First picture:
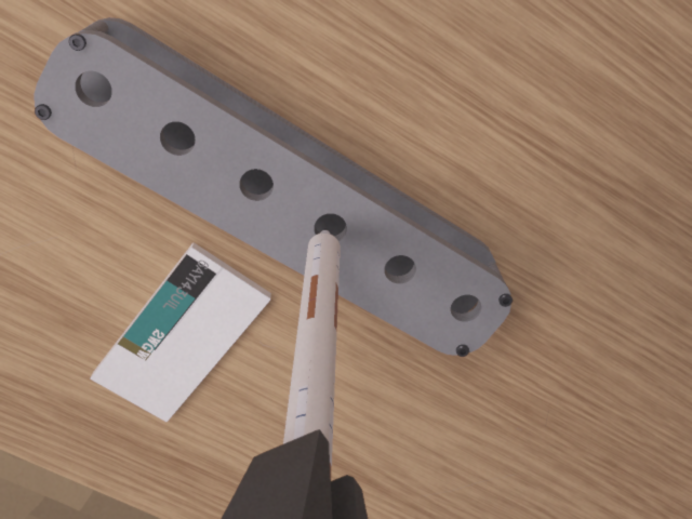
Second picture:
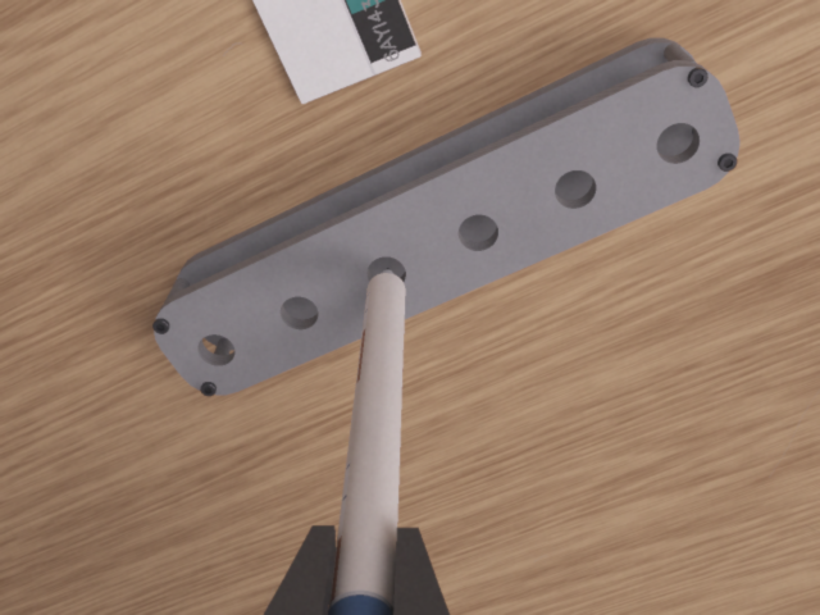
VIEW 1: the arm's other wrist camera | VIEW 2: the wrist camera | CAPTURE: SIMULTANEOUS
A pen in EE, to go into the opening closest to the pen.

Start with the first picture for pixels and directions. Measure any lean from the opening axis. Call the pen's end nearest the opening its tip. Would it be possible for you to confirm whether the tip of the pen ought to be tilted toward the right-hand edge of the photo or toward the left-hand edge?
It ought to be tilted toward the left-hand edge.
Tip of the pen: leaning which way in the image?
Right
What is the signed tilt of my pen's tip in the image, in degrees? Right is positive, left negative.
2°
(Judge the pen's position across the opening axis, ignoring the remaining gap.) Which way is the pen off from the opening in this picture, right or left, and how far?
Left, 2 mm
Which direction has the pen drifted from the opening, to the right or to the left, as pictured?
It has drifted to the left.
